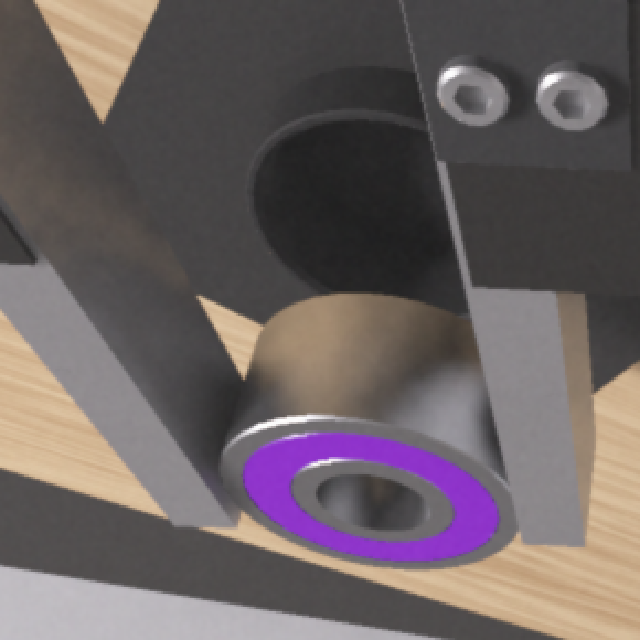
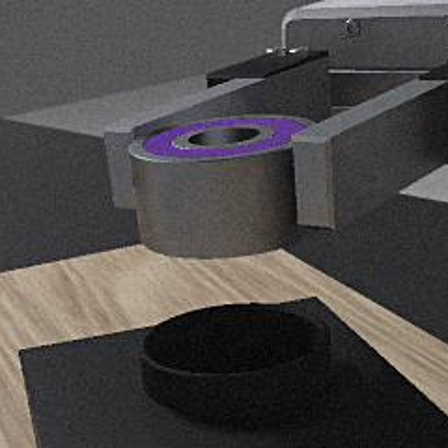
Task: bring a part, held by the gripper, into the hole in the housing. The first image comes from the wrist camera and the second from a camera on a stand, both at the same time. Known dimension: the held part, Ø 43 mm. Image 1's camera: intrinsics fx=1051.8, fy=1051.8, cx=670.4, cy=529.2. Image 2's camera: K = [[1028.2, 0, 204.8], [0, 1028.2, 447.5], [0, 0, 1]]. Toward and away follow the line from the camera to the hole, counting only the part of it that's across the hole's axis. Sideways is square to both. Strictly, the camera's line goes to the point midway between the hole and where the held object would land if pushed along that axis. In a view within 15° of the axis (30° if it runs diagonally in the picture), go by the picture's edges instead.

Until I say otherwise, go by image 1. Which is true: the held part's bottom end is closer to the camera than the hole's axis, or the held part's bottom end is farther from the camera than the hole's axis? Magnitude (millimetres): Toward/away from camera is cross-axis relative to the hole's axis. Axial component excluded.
Farther, 2 mm

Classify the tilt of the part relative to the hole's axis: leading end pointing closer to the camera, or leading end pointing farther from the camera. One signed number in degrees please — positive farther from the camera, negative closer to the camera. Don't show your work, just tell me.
-1

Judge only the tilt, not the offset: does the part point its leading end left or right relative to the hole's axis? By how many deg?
0°
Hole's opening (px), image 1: (396, 233)
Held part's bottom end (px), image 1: (399, 387)
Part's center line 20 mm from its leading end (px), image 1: (375, 498)
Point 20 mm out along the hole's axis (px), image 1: (373, 325)
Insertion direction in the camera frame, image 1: [0.05, -0.86, 0.51]
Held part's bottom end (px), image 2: (232, 227)
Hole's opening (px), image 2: (233, 336)
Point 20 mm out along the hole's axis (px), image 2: (226, 259)
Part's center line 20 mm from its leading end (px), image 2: (224, 140)
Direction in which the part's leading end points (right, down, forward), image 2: [0.11, 0.87, 0.48]
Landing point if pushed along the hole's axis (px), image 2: (242, 344)
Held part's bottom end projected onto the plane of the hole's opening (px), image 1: (430, 250)

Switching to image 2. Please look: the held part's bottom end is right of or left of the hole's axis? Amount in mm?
Right, 2 mm
